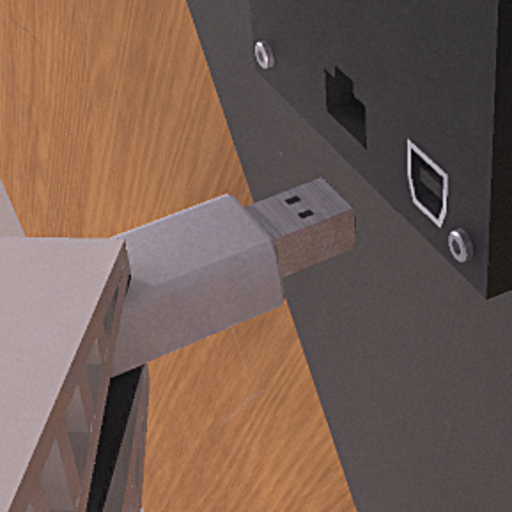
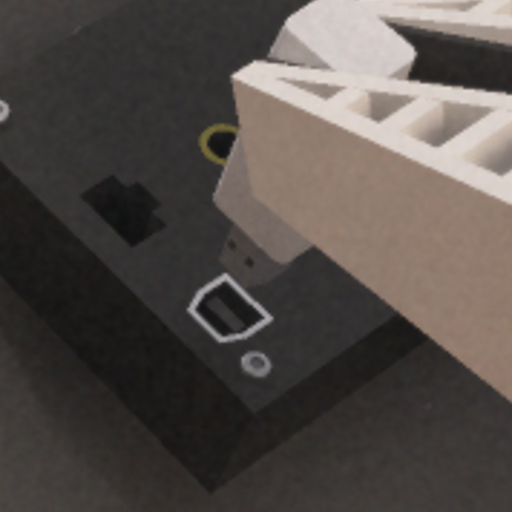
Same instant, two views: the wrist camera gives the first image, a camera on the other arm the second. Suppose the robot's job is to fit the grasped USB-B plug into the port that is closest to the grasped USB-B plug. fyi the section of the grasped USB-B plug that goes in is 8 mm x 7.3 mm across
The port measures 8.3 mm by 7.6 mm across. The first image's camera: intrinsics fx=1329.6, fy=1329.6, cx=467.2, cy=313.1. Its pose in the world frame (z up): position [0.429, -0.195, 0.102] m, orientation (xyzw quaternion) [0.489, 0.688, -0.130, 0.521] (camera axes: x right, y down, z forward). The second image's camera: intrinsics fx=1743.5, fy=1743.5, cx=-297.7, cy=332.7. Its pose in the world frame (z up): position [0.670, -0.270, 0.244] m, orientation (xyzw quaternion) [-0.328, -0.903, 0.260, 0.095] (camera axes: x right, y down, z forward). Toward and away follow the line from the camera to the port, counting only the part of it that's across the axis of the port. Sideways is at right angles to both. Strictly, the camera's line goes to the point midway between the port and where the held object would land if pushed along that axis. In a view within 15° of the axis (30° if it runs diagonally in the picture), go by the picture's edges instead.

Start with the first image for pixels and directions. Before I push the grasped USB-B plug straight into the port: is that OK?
No. Tilt the grasped USB-B plug's rear end 3° toward the top of the picture, pivoting on its tip. Then push it straight in.
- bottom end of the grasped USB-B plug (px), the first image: [341, 214]
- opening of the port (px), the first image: [427, 186]
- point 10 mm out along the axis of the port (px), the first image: [361, 208]
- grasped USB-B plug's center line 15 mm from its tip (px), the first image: [236, 256]
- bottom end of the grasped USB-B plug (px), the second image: [250, 262]
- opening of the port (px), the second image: [226, 311]
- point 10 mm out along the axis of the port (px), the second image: [244, 273]
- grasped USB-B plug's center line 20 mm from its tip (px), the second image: [285, 182]
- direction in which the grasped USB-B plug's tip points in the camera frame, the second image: [0.04, 0.50, 0.87]
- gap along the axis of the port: 12.9 mm
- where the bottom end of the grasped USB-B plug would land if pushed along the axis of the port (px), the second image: [227, 311]
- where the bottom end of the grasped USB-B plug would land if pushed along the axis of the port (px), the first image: [427, 185]

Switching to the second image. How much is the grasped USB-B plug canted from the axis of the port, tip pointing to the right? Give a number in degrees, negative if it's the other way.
1
